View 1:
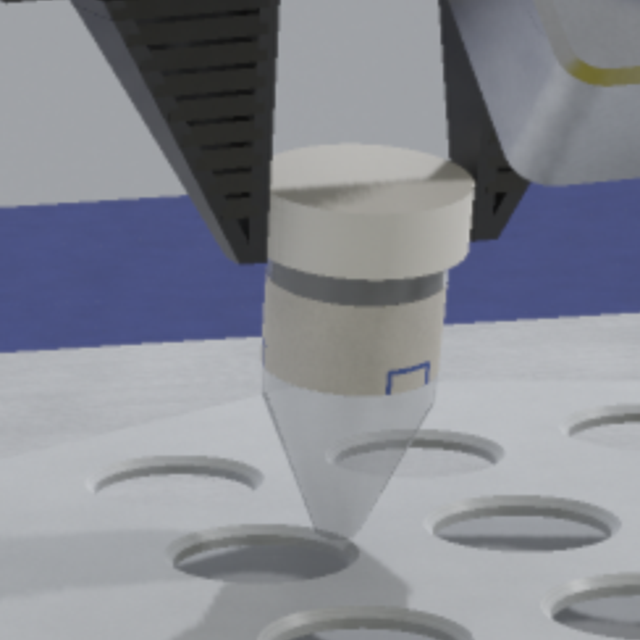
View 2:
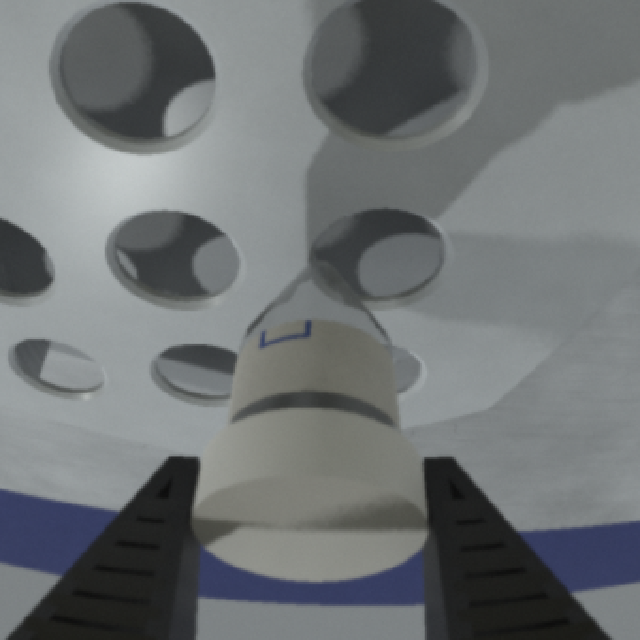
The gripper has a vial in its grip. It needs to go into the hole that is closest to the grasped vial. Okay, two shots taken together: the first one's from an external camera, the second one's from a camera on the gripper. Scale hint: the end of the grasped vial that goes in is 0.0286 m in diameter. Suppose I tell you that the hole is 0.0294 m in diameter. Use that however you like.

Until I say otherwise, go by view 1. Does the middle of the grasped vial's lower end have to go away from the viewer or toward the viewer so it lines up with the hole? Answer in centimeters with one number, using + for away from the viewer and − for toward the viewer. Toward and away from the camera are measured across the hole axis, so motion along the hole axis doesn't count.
-0.56
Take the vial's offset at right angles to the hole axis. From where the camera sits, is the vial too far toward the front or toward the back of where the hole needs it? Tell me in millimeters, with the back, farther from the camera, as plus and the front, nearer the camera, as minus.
+5.6 mm
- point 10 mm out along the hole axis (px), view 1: (260, 495)
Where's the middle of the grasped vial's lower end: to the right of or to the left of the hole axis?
right
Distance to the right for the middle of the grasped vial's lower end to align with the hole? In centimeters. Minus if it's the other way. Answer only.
-1.25
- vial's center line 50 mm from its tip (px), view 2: (312, 467)
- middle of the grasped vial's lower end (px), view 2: (319, 273)
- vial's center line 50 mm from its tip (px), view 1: (358, 252)
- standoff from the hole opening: 0.20 cm
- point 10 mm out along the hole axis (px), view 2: (384, 297)
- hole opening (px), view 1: (260, 552)
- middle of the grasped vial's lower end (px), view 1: (336, 531)
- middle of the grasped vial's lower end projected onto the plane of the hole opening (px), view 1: (336, 542)
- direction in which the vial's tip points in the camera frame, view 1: [0.02, 0.91, 0.41]
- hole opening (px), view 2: (381, 263)
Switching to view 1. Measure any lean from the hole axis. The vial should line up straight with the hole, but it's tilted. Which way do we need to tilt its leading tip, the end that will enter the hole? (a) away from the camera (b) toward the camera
b
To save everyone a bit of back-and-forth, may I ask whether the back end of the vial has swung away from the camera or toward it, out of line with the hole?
Toward
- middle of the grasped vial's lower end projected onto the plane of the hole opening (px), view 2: (319, 266)
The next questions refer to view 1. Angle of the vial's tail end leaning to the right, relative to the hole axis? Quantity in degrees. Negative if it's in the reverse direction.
4
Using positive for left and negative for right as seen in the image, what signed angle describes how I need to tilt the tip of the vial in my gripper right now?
-4°
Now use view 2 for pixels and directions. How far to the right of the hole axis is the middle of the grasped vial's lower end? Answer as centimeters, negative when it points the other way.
-1.37
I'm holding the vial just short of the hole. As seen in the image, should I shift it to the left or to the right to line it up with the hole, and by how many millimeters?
To the right, 13.7 mm
